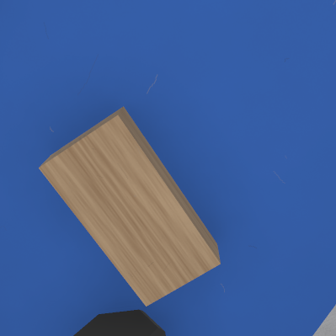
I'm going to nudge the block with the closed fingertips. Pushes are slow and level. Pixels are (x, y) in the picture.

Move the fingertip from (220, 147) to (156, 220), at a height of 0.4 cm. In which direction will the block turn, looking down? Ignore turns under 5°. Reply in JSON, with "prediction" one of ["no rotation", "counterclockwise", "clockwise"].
{"prediction": "clockwise"}
